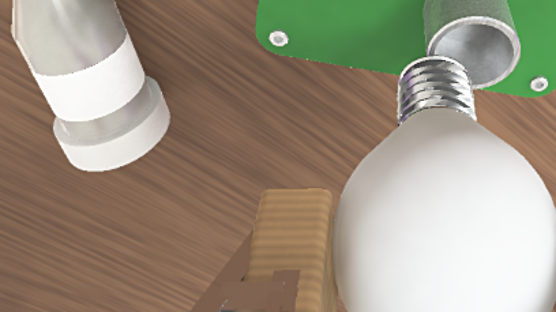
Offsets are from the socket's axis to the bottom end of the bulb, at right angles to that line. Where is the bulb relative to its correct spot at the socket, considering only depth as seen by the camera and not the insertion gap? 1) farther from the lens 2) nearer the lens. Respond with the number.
1

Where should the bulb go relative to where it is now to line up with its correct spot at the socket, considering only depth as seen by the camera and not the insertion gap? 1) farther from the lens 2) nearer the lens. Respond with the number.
2

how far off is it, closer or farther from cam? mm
farther, 1.9 mm

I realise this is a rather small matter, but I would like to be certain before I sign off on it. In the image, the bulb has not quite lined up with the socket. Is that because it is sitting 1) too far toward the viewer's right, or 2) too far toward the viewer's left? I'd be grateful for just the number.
2
